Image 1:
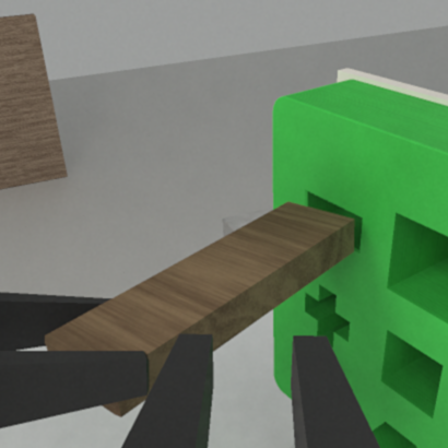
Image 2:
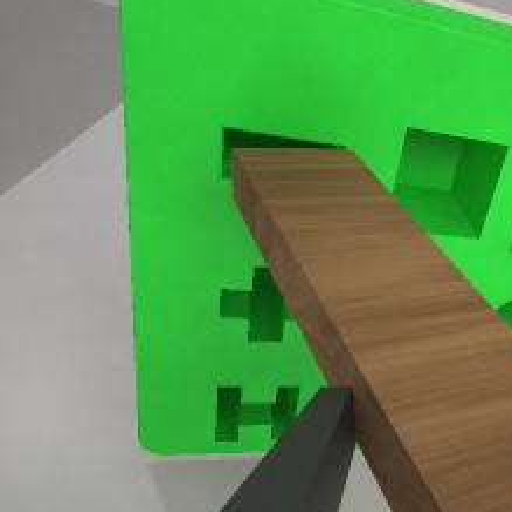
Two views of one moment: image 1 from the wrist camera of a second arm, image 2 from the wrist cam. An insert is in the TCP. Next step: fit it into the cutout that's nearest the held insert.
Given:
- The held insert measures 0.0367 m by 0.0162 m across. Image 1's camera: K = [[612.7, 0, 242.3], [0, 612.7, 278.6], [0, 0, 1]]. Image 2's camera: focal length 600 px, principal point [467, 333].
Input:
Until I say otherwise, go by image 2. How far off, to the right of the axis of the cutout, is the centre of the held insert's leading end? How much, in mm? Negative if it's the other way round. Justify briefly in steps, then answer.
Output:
Tip at [292, 171], cutout at [284, 163]
Gap along the axis ≈ 8.2 mm
Pushed straight in, it lands at [291, 161]
Its miss has a component of 7.4 px to the right
Scale that way ≈ 3.19 px/mm
Offset = 7.4 / 3.19 = 2.3 mm
Answer: 2.3
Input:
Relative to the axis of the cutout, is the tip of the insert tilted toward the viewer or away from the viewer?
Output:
Toward
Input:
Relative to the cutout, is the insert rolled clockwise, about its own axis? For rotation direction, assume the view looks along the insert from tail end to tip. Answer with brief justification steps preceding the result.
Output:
Across its tip, its midline runs from [235, 172] to [344, 171]
Matched to the cutout, that would run from [236, 168] to [344, 174]
So it's rolled about 4° anticlockwise
Answer: No
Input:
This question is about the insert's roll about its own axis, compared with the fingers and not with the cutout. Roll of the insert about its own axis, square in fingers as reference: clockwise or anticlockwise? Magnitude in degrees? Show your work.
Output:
Across its tip, its midline runs from [235, 172] to [344, 171]
Square in the fingers, that would run from [237, 185] to [344, 159]
So it's rolled about 14° clockwise
Answer: Clockwise, 14°
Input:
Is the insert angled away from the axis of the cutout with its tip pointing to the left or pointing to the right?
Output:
Left
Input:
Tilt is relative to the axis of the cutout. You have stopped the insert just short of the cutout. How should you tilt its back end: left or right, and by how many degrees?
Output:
Left, 12°
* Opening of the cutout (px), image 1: [331, 220]
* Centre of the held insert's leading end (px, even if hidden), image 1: [321, 225]
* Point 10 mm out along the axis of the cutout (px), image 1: [315, 226]
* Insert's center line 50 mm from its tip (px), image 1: [251, 269]
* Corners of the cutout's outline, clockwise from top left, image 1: [306, 191], [360, 219], [358, 251], [305, 222]
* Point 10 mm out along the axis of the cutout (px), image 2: [285, 176]
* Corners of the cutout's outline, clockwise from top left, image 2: [223, 128], [345, 148], [337, 194], [221, 179]
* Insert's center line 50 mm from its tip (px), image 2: [349, 253]
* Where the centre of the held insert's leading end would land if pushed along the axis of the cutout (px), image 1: [334, 219]
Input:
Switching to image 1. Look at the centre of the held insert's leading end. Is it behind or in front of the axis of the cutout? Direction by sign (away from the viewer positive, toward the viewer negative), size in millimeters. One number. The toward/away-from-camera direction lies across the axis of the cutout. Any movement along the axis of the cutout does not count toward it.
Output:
-2.4
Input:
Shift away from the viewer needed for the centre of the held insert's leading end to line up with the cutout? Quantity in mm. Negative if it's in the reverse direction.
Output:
2.4
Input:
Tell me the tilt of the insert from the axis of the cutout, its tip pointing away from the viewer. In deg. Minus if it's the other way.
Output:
11
